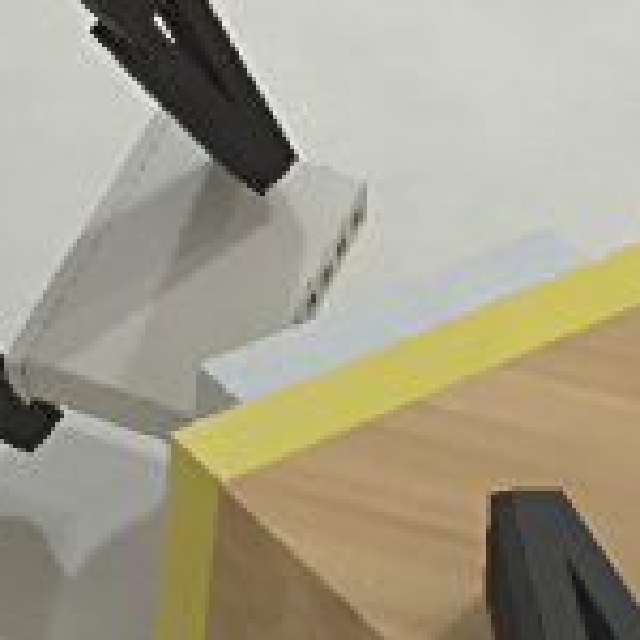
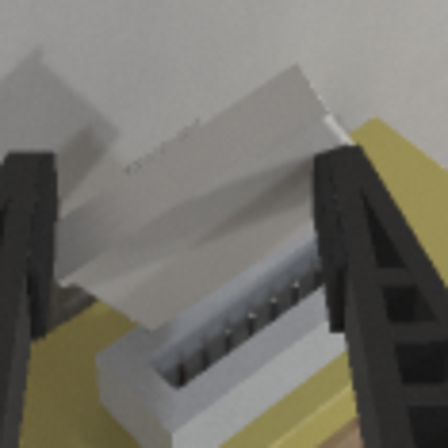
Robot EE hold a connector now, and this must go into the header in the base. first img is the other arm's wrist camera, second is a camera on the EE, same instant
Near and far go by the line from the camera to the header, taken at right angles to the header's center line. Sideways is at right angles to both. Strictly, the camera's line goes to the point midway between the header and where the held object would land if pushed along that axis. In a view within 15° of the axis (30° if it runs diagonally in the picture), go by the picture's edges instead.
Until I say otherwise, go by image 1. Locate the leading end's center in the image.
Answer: (303, 318)
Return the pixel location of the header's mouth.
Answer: (372, 355)
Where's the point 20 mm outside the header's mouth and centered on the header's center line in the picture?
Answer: (254, 259)
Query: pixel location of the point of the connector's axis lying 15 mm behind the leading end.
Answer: (176, 277)
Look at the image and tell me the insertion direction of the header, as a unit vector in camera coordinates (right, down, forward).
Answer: [0.60, 0.53, -0.59]
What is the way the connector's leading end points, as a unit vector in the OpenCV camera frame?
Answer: [0.91, 0.31, -0.27]
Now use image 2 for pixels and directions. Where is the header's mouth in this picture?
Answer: (263, 301)
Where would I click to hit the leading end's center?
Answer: (252, 240)
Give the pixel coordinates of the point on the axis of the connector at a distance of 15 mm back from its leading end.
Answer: (210, 202)
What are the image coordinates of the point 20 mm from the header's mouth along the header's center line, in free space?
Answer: (266, 206)
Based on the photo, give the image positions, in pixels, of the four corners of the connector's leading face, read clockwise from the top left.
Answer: (130, 293), (356, 146), (380, 184), (150, 333)
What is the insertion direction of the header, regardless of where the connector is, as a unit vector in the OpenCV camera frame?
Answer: [0.01, 0.71, 0.70]
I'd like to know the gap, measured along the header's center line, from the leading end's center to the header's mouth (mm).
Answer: 11 mm
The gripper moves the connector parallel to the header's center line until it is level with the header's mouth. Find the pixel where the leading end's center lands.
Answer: (251, 290)
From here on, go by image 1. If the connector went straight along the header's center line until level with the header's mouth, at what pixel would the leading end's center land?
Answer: (369, 373)
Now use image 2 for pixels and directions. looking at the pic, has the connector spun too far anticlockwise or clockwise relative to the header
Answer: clockwise
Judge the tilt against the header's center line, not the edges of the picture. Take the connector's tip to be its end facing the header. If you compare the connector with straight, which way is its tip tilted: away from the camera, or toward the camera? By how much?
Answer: Away from the camera, 21 degrees
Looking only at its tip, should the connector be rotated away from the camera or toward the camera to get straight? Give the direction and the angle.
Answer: Toward the camera, 21°
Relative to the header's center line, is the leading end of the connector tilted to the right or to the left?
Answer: right
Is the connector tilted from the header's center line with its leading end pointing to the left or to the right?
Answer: right
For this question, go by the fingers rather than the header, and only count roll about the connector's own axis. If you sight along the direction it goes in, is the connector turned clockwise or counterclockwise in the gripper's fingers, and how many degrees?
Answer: Counterclockwise, 25 degrees
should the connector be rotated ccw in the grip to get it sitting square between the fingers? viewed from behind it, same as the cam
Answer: no
